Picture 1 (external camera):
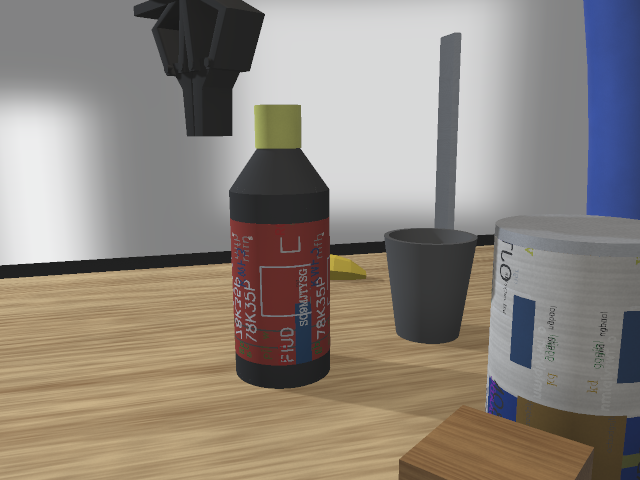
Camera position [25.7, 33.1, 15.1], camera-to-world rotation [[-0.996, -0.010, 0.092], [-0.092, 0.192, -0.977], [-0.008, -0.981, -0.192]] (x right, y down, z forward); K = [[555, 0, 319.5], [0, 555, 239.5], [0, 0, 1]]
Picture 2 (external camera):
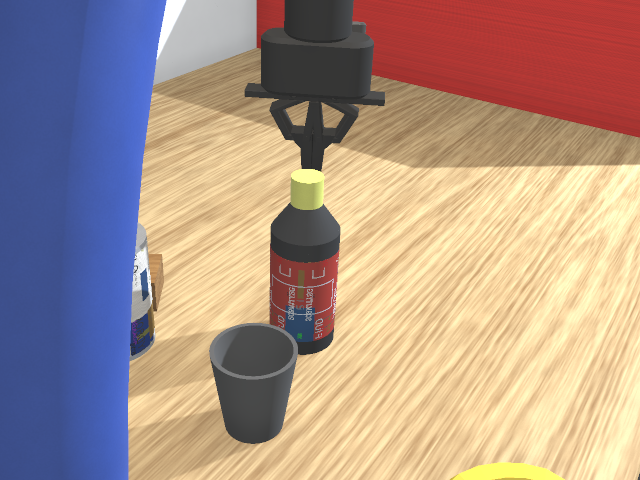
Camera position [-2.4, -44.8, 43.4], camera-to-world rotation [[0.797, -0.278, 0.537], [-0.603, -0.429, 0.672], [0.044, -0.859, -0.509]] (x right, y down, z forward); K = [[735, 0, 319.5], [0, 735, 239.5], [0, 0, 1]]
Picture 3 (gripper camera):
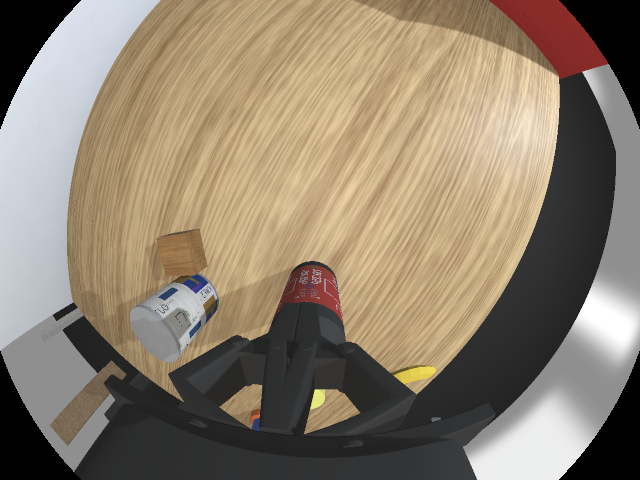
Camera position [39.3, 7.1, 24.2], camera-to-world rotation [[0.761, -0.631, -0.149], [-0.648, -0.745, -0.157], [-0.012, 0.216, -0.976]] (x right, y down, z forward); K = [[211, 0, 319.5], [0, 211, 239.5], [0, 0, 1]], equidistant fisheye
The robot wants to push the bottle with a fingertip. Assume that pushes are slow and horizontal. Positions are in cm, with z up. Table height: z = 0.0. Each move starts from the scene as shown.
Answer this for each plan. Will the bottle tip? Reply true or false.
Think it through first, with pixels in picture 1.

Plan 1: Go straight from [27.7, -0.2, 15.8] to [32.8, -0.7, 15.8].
Center of mass: [281, 265]
Path: [338, 120] to [252, 121]
The push is 15.8 cm up, and the edge of the base is 3.1 cm past the center of mass.
Tipping takes table friction over about 0.2, and most tables have more.
Answer: true

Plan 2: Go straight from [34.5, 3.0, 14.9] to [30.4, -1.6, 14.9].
Center of mass: [281, 265]
Path: [209, 136] to [295, 135]
The push is 14.9 cm up, and the edge of the base is 3.0 cm past the center of mass.
Tipping takes table friction over about 0.2, and most tables have more.
Answer: true
